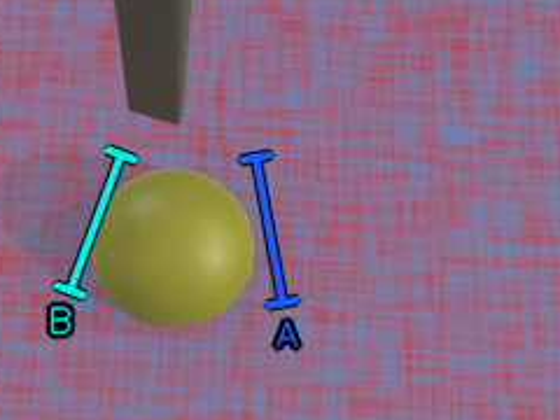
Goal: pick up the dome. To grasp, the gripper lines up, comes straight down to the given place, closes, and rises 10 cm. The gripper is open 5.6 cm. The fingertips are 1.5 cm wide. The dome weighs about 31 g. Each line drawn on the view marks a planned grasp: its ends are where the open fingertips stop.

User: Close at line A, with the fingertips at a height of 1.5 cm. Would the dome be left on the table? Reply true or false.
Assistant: true
